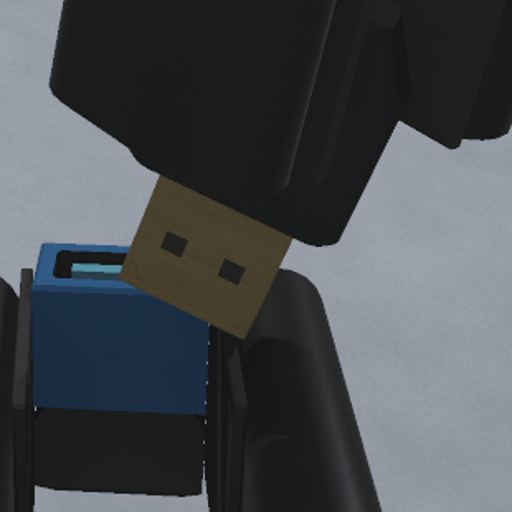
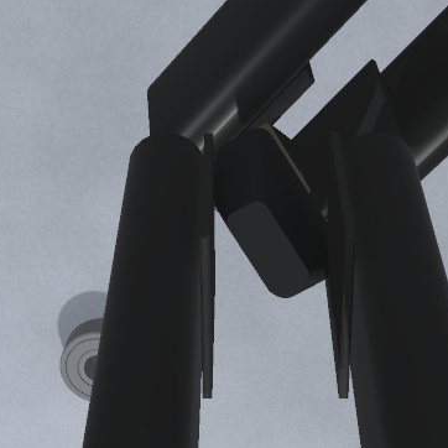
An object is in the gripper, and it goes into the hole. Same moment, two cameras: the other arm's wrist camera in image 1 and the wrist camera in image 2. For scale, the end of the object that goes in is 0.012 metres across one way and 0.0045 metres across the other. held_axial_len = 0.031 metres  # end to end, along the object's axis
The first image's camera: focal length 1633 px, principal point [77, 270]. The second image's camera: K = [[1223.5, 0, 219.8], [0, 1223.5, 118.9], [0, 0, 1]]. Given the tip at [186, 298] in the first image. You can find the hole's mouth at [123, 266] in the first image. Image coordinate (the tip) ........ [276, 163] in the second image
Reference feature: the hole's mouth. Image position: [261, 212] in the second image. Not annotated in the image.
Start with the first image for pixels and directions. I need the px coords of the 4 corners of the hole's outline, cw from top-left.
[57, 250], [193, 255], [191, 283], [51, 277]

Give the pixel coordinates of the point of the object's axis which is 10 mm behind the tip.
[228, 205]

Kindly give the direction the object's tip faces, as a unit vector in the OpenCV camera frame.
[-0.31, 0.78, 0.54]

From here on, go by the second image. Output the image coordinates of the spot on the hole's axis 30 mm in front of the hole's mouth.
[295, 351]

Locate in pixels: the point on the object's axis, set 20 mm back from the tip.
[270, 215]

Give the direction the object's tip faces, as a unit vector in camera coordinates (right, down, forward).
[0.08, -0.30, 0.95]

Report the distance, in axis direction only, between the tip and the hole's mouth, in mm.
2.0 mm

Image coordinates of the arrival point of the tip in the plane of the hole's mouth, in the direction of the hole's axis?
[273, 155]

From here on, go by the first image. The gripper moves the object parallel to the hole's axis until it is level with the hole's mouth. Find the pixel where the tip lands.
[185, 318]

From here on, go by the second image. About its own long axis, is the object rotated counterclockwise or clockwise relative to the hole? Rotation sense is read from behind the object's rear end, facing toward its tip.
Clockwise

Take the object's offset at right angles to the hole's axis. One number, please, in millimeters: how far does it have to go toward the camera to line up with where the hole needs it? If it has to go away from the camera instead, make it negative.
-9.7 mm

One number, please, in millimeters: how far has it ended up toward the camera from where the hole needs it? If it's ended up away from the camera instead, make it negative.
+9.7 mm

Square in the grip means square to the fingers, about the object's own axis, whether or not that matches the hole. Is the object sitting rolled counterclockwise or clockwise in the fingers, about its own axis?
Counterclockwise

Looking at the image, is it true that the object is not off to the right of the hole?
No

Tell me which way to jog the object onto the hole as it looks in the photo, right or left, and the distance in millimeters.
Left, 4.0 millimeters

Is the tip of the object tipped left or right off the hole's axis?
Right

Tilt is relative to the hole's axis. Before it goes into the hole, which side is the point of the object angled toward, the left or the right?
It's angled toward the right.

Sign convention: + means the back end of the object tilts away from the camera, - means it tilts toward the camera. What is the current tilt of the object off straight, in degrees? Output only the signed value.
-17
